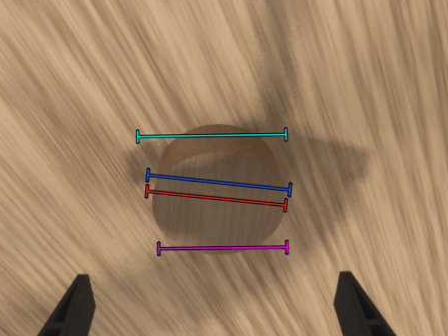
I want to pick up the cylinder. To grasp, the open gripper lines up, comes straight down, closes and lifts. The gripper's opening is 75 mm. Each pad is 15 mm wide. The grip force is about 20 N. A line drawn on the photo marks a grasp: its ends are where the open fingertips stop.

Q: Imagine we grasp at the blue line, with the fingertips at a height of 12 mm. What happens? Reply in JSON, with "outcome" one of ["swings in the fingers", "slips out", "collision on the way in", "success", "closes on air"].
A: {"outcome": "success"}
